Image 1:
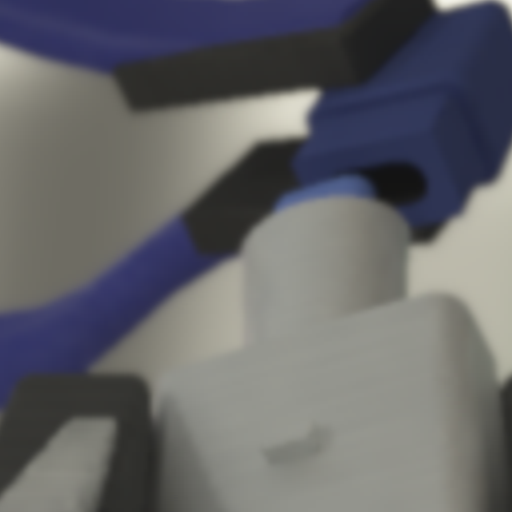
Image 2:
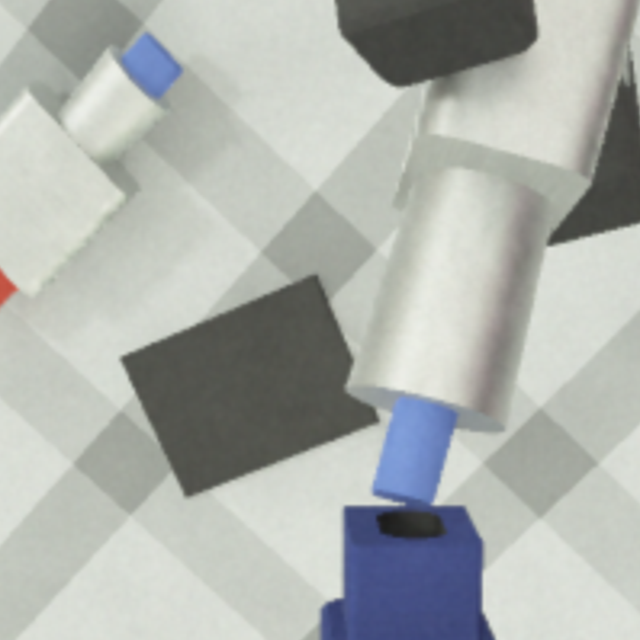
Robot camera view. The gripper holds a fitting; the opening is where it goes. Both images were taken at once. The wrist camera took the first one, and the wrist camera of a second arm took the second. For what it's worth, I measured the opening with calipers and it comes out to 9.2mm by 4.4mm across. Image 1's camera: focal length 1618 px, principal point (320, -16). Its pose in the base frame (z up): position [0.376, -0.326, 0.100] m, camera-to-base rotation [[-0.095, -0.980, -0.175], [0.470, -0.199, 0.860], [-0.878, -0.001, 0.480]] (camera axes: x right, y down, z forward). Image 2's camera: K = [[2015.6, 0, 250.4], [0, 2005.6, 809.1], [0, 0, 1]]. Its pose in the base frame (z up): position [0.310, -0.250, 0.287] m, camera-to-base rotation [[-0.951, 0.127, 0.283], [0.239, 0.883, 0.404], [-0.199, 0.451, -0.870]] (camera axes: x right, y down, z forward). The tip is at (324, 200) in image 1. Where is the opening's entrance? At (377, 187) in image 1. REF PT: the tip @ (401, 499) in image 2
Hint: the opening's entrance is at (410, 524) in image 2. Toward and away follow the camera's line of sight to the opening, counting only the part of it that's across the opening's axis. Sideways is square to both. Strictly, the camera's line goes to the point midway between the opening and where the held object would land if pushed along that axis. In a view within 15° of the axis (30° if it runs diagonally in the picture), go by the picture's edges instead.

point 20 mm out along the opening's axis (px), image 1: (298, 327)
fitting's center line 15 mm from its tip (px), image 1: (325, 332)
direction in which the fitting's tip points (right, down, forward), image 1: [0.00, -0.55, 0.83]
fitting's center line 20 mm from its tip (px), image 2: (485, 190)
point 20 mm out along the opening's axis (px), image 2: (419, 209)
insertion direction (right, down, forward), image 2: [0.00, 0.94, 0.34]
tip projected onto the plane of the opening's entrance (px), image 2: (400, 536)
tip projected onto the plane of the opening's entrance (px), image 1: (333, 186)
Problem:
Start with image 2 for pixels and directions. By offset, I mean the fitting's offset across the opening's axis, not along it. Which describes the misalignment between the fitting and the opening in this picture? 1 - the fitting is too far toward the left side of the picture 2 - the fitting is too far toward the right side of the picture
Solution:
1
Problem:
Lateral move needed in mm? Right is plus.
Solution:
0.7 mm
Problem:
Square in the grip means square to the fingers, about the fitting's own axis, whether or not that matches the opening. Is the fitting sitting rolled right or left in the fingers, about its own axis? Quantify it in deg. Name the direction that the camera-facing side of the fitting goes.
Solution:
23° right
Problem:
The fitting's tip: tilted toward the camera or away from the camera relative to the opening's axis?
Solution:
toward
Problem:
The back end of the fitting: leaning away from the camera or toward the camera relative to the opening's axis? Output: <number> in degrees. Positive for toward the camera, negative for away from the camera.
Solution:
-15
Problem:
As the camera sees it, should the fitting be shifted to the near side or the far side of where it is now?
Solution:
the far side
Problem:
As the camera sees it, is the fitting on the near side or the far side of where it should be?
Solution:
the near side
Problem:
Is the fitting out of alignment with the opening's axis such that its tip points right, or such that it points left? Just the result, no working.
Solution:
left
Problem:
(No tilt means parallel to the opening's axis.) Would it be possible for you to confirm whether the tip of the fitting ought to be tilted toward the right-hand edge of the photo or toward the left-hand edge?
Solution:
It ought to be tilted toward the right-hand edge.
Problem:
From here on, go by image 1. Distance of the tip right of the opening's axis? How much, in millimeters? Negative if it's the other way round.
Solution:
-3.2
